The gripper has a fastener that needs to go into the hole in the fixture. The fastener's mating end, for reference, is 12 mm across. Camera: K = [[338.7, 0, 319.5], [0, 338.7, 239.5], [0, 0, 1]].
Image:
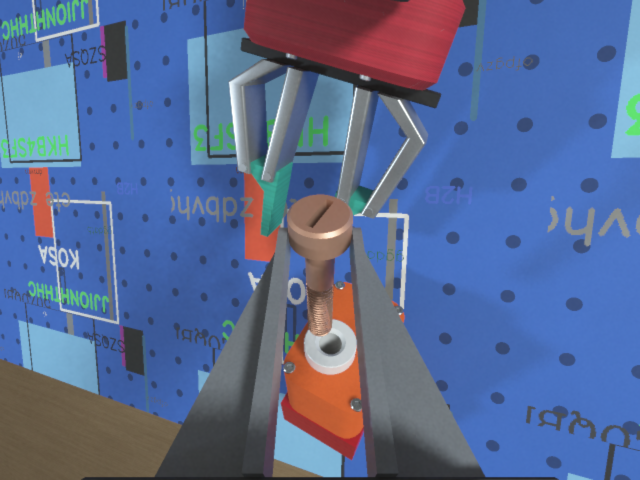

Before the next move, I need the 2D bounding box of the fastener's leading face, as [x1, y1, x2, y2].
[308, 316, 331, 336]
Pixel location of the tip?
(320, 326)
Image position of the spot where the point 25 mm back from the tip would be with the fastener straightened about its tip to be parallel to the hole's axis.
(320, 297)
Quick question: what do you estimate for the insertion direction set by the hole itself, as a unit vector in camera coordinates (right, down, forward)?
[0.00, 0.70, 0.72]
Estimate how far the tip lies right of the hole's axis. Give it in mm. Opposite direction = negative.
-5.6
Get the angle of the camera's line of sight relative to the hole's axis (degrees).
28
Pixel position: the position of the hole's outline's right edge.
(342, 342)
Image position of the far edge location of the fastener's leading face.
(320, 316)
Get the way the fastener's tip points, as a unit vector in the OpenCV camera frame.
[0.00, 0.71, 0.71]
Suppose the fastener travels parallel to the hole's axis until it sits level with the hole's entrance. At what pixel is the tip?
(319, 345)
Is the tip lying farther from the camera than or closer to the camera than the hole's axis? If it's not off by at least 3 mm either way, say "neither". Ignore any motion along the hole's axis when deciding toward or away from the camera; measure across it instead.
neither
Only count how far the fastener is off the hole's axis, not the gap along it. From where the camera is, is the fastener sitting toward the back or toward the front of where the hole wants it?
front
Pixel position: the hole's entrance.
(330, 341)
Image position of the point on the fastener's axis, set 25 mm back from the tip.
(320, 296)
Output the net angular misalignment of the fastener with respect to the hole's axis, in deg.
1
